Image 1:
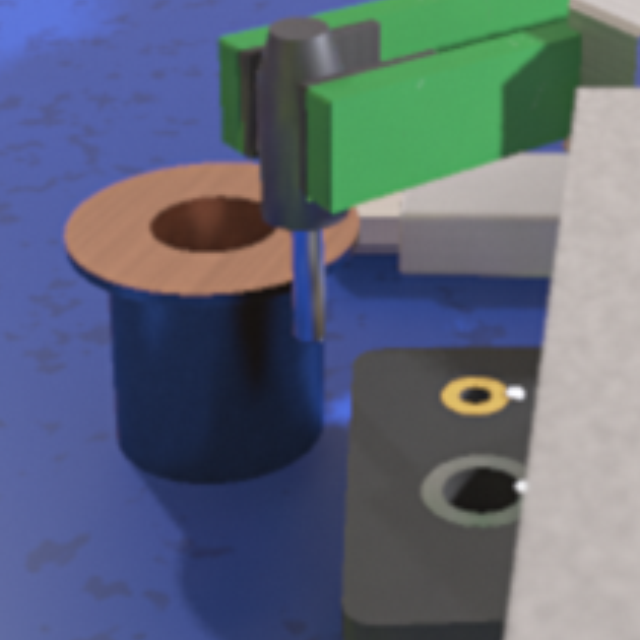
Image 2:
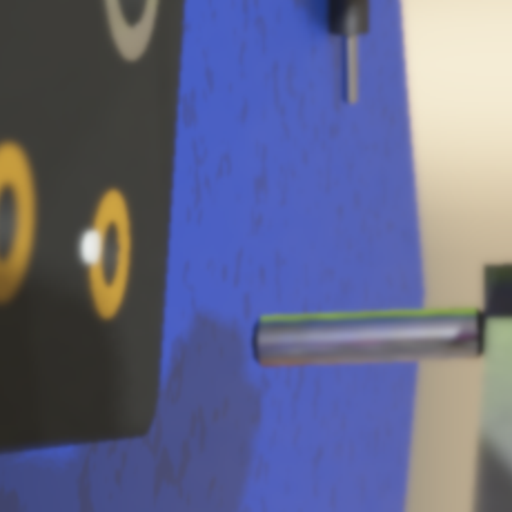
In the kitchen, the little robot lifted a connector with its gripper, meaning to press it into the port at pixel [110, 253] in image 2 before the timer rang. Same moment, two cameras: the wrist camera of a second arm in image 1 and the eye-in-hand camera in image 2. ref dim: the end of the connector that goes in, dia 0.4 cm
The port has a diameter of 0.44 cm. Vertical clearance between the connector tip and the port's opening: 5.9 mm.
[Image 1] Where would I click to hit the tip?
(310, 336)
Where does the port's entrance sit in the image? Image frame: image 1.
(475, 395)
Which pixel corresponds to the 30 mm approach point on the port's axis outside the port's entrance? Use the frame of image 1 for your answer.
(481, 180)
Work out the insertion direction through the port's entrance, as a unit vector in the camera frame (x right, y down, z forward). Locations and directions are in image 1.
[-0.06, 0.93, 0.37]
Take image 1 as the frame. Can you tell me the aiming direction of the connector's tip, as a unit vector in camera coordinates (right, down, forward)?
[-0.05, 0.91, 0.41]
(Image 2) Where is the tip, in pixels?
(255, 341)
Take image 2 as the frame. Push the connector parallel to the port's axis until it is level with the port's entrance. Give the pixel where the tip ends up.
(179, 341)
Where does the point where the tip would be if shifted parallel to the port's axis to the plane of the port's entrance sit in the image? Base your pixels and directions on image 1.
(311, 377)
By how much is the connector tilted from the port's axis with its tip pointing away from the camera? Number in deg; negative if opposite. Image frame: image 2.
-1
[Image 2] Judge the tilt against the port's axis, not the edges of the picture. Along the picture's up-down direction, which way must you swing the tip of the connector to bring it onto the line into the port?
Upward
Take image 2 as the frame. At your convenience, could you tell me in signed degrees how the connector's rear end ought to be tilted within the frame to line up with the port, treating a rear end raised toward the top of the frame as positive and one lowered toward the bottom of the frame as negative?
-2°
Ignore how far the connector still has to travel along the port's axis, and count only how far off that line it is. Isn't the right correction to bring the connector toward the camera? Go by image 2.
Yes
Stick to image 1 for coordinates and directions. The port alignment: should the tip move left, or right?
right
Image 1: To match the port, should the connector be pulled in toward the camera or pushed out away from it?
Pulled in
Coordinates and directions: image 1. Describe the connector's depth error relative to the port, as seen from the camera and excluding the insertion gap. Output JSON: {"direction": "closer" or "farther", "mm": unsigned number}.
{"direction": "farther", "mm": 5.0}
